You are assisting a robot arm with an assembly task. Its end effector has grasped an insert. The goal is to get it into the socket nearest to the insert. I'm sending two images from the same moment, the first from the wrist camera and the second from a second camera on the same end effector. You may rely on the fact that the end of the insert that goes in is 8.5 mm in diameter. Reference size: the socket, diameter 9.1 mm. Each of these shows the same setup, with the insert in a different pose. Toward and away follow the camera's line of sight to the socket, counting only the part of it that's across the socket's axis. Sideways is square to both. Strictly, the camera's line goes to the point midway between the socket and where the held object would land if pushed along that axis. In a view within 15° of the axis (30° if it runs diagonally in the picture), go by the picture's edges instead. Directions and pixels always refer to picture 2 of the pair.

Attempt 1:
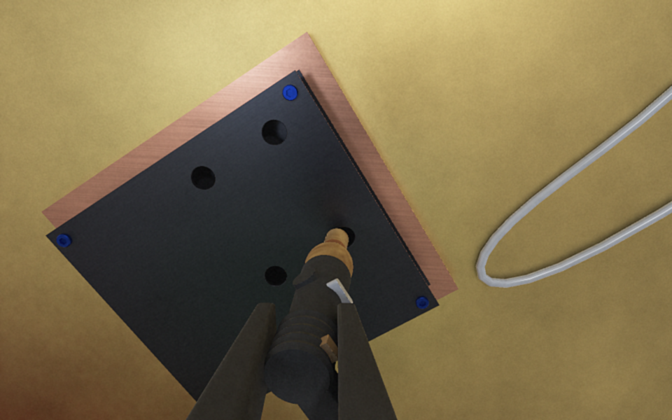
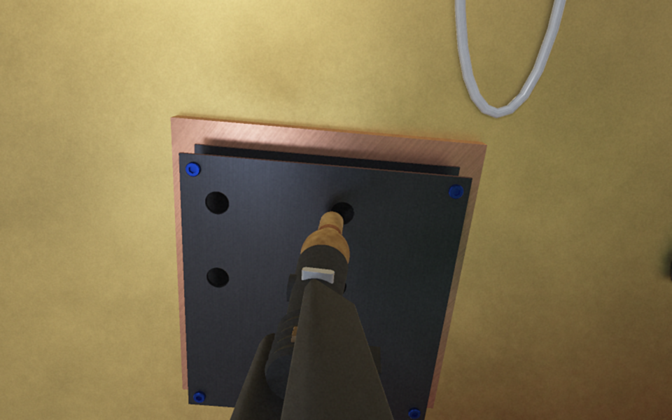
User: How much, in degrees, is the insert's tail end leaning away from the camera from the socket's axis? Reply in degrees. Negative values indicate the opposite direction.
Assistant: 5
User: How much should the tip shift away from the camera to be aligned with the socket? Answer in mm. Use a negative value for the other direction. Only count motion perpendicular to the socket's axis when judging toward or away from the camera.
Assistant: -0.3
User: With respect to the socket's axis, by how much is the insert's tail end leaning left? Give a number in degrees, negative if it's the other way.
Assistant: 4
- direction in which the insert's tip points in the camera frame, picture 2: [0.08, -0.42, 0.91]

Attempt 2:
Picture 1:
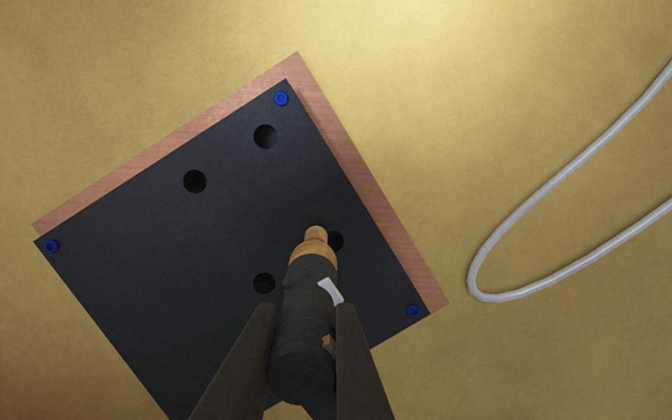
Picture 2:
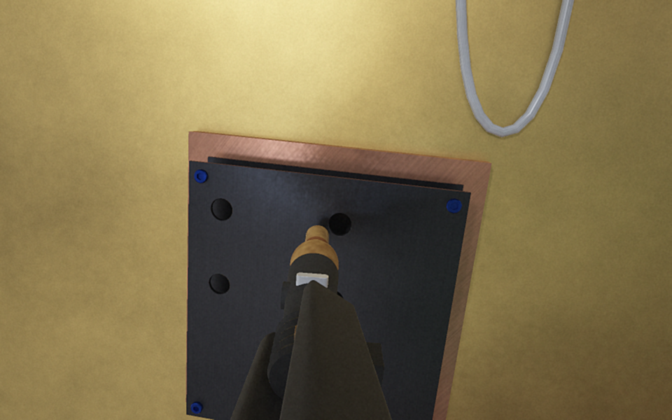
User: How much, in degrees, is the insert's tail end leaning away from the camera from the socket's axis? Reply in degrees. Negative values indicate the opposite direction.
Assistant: 3
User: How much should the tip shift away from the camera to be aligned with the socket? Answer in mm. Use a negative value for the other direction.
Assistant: -5.5
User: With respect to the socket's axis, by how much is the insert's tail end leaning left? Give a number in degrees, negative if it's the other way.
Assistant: -10
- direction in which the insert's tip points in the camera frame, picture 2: [0.00, -0.34, 0.94]

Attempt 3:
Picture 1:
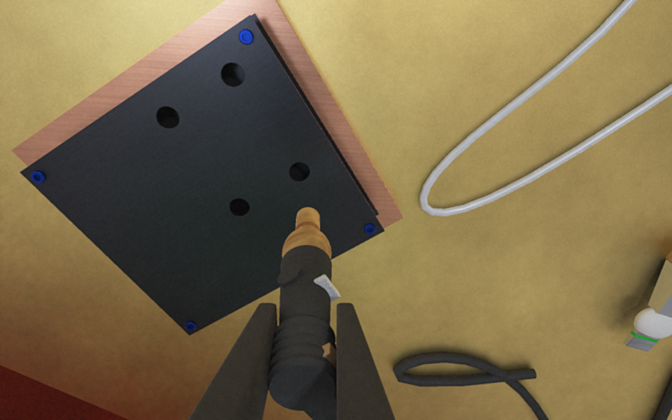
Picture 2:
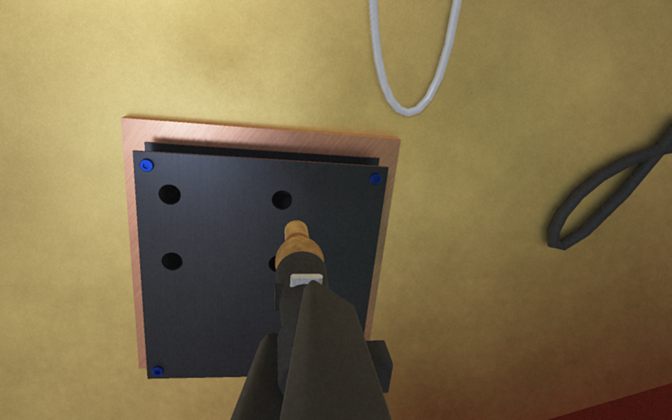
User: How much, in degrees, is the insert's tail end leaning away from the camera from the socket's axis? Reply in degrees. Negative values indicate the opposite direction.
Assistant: 2
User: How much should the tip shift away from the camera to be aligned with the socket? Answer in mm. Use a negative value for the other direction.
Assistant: 0.7
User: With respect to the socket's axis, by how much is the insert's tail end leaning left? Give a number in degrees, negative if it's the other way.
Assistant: 0
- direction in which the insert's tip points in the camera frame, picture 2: [-0.14, -0.38, 0.91]
